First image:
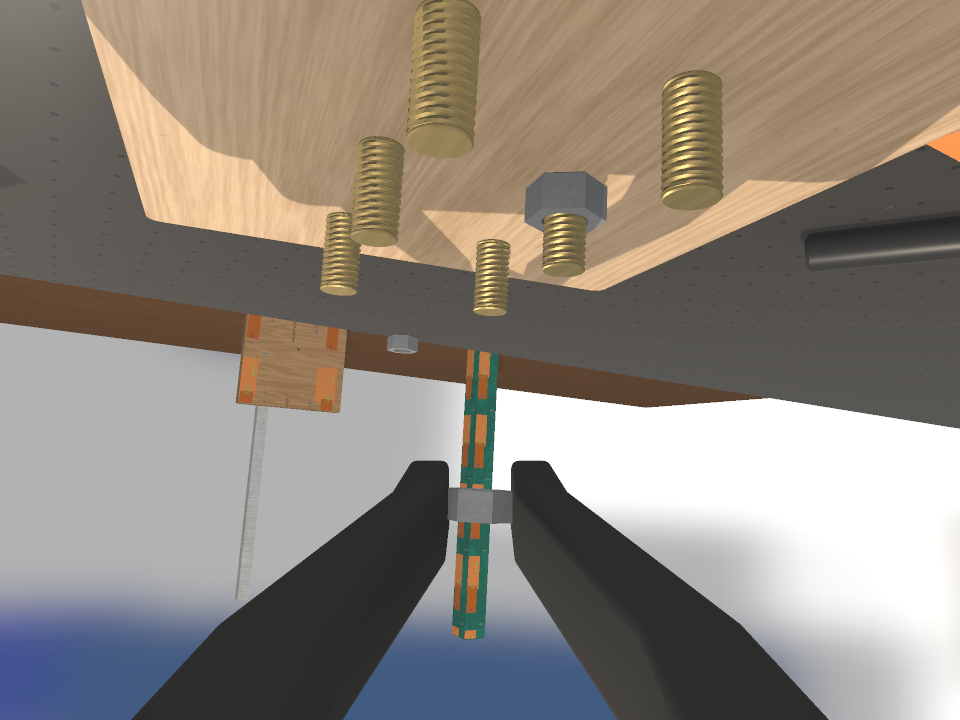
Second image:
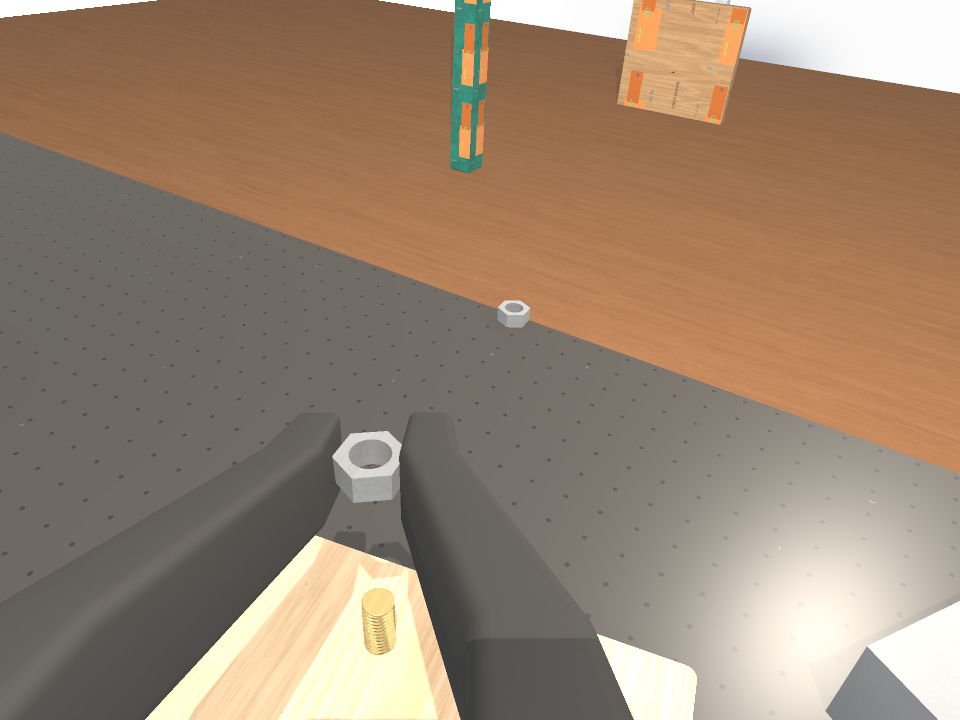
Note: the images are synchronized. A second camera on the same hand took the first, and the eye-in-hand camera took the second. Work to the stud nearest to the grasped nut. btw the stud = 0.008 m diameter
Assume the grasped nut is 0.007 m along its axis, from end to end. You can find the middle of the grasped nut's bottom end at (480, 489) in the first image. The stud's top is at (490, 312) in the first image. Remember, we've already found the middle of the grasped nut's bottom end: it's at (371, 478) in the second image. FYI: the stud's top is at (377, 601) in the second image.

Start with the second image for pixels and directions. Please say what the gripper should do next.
It's lined up and straight, so push it straight on.
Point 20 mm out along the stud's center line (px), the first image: (485, 399)
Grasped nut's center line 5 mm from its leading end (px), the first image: (479, 512)
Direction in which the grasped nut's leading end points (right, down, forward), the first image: [0.05, -0.98, 0.17]
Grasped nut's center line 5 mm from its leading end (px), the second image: (370, 460)
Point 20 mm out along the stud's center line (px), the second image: (374, 544)
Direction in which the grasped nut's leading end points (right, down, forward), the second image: [-0.05, 0.82, 0.57]
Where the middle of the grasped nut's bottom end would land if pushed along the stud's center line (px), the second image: (377, 600)
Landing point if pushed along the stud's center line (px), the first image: (490, 312)
